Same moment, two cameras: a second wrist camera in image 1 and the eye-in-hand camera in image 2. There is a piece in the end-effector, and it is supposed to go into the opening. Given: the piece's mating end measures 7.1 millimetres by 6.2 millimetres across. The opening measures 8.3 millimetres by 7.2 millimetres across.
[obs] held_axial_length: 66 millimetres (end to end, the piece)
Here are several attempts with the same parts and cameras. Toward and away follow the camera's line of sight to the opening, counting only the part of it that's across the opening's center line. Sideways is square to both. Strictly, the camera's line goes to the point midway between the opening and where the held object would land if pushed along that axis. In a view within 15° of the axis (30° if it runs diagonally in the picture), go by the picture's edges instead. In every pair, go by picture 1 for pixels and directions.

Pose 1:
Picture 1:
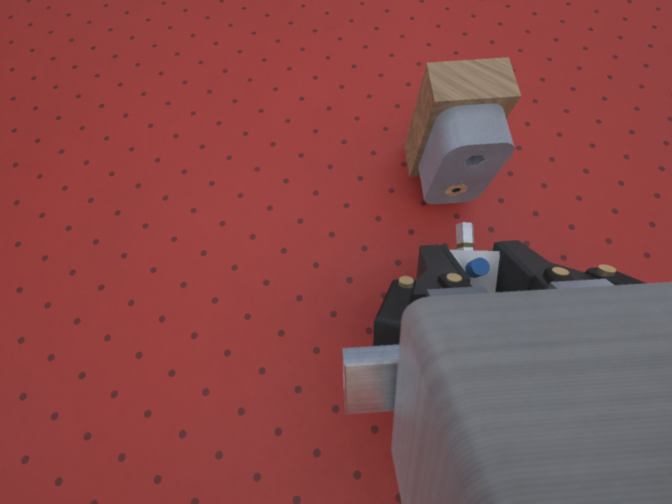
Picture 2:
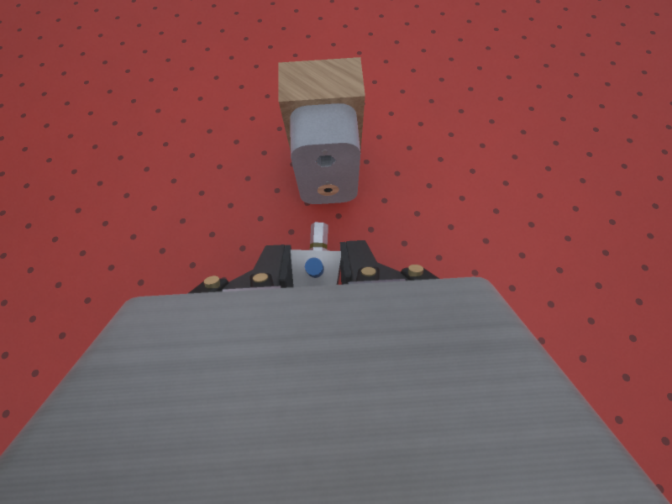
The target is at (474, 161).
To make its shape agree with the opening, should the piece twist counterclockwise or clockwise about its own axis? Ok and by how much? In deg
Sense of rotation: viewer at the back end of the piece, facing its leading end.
clockwise, 1°
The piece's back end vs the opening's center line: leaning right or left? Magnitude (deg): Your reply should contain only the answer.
left, 9°
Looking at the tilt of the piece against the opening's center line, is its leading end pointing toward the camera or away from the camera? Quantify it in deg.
toward, 5°
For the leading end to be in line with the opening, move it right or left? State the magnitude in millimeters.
right, 9 mm
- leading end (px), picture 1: (464, 224)
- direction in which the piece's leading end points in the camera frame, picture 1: [0.04, -0.98, 0.21]

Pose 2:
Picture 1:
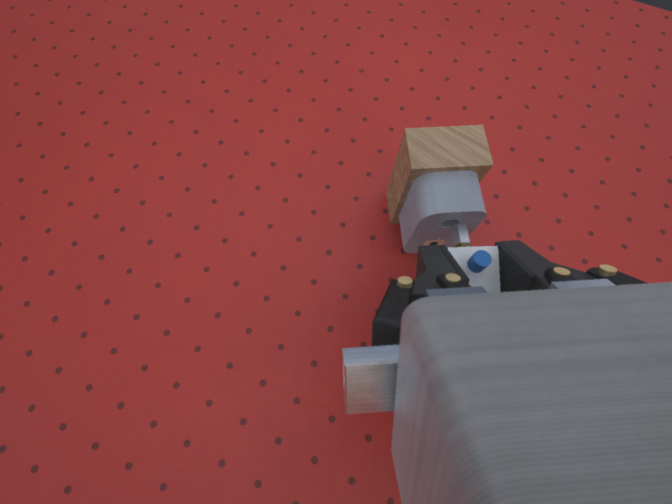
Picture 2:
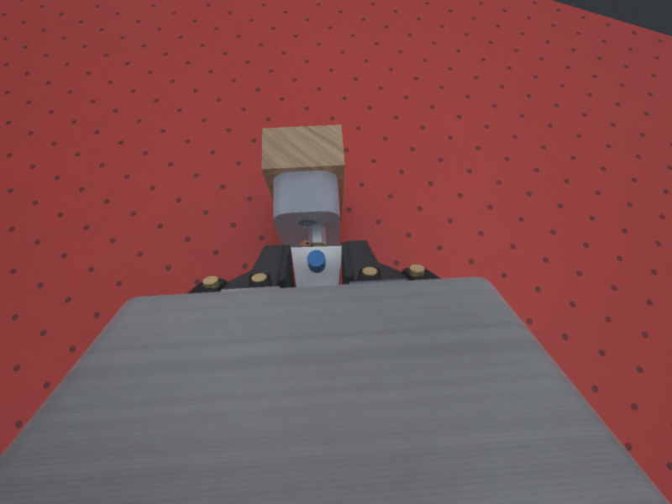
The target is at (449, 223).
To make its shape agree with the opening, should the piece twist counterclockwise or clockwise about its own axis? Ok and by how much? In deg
0°
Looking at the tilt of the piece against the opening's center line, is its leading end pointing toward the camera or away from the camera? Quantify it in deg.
away, 4°
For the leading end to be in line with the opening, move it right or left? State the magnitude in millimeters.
left, 3 mm
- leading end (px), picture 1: (458, 227)
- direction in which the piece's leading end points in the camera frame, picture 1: [-0.04, -0.92, 0.40]

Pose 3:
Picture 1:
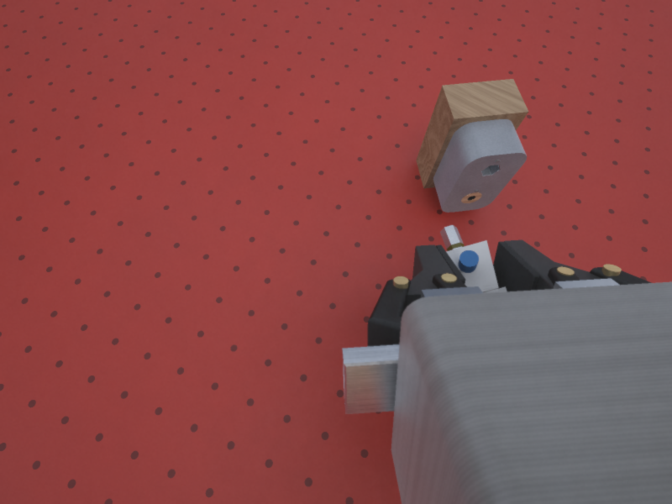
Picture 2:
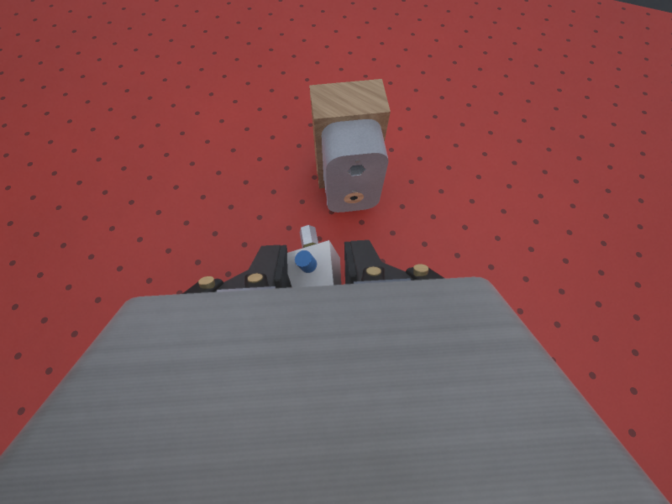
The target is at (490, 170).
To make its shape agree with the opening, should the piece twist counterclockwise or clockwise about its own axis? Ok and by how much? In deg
clockwise, 14°
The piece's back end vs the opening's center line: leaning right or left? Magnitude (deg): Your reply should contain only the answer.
right, 5°
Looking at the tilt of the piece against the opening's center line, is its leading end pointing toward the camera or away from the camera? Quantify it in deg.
away, 1°
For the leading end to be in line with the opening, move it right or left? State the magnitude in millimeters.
right, 24 mm
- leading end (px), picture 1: (448, 229)
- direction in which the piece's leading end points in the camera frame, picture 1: [-0.19, -0.88, 0.44]

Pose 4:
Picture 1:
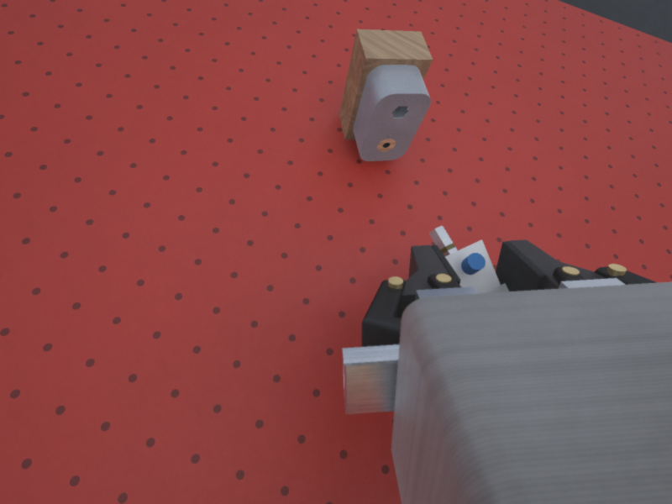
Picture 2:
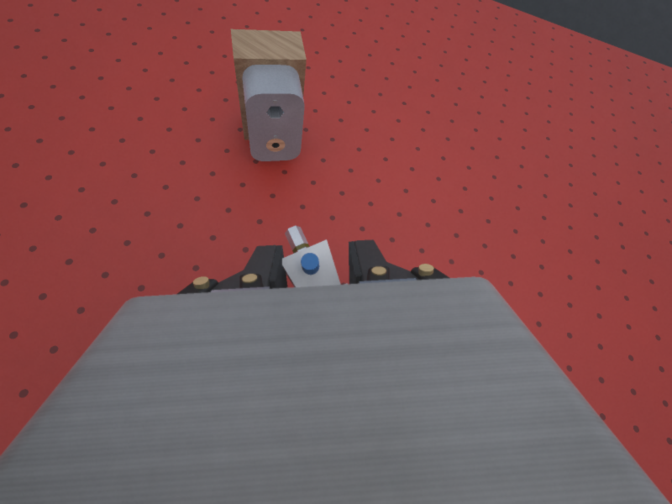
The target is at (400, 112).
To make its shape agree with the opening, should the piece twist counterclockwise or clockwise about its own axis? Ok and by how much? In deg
clockwise, 9°
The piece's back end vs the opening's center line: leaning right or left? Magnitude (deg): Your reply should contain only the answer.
right, 12°
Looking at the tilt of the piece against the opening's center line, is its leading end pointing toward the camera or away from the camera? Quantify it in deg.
toward, 9°
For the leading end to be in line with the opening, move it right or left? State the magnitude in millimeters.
right, 1 mm
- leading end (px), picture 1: (436, 229)
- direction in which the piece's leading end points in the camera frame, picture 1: [-0.42, -0.86, 0.29]

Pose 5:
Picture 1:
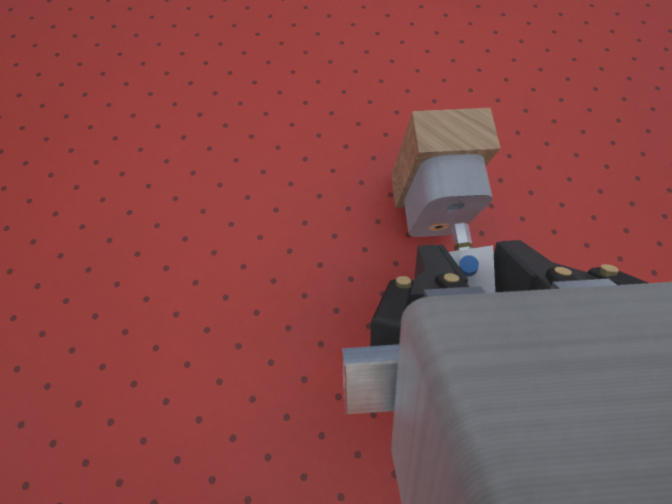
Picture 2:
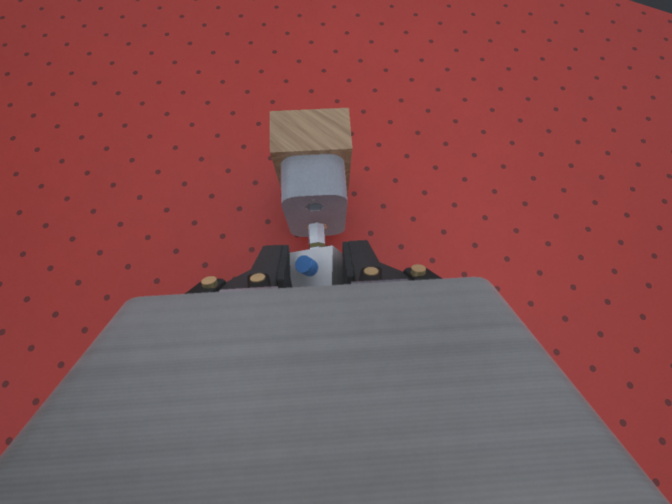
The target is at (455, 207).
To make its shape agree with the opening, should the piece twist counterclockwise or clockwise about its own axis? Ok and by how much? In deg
clockwise, 20°
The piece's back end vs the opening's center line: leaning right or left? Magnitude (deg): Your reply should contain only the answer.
0°
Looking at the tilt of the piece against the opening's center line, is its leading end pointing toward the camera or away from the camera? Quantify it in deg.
0°
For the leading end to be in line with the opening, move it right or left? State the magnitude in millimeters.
0 mm
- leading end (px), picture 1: (459, 225)
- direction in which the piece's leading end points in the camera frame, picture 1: [-0.06, -0.95, 0.30]

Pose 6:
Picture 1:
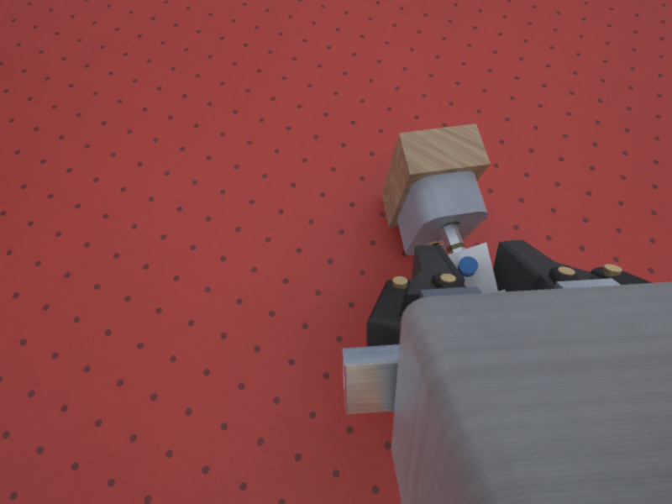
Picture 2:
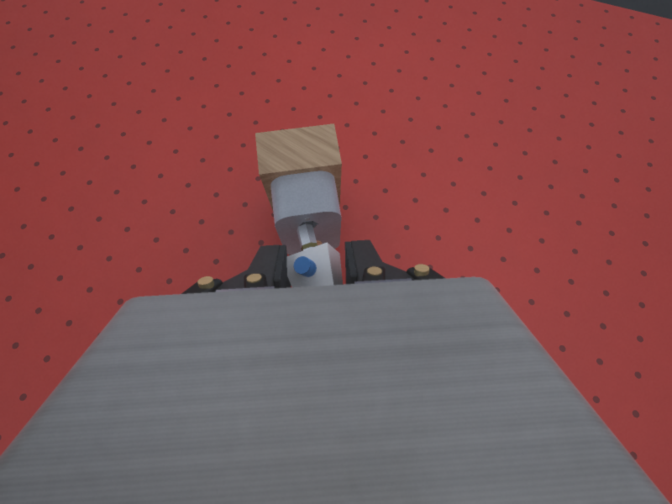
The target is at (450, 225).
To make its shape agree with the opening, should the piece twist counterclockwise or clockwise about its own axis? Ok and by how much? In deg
clockwise, 18°
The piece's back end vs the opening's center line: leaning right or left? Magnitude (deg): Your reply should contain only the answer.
right, 5°
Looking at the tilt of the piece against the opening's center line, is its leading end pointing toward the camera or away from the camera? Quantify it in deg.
toward, 3°
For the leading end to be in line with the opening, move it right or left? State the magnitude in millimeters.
right, 1 mm
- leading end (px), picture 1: (447, 227)
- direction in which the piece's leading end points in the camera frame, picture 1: [-0.25, -0.92, 0.31]
